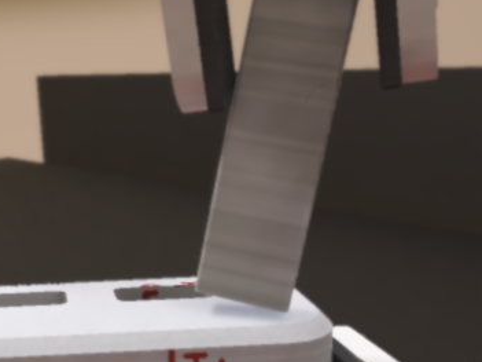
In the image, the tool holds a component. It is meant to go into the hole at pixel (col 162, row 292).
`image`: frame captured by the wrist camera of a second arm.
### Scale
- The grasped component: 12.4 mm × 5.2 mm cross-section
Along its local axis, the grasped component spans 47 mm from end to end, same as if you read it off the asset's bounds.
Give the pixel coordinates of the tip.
x=242, y=297

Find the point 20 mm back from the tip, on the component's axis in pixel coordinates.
x=273, y=151

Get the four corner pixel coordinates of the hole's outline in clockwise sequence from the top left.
x=111, y=288, x=205, y=283, x=216, y=297, x=117, y=302

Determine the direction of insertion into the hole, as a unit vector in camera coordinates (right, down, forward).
[0.04, 0.97, 0.24]

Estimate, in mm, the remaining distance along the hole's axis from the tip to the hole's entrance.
1.8 mm

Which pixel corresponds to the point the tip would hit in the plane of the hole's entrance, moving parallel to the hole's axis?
x=242, y=310

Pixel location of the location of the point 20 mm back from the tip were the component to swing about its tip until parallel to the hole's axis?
x=245, y=149

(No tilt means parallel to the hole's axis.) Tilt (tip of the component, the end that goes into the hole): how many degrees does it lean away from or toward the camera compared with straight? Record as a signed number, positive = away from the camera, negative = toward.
-2.4°

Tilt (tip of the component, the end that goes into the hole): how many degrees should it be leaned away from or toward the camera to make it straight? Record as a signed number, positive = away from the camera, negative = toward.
2.4°

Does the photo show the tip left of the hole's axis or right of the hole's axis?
right

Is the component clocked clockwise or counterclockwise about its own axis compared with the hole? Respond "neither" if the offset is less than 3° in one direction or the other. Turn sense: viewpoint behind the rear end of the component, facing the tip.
clockwise

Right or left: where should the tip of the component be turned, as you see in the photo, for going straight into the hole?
right

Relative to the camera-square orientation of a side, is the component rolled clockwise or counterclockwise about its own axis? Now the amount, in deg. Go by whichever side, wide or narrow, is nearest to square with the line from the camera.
4.5° clockwise

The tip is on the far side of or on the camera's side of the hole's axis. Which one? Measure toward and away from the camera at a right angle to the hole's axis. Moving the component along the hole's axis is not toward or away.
camera's side

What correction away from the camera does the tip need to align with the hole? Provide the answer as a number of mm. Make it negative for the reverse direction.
+7.6
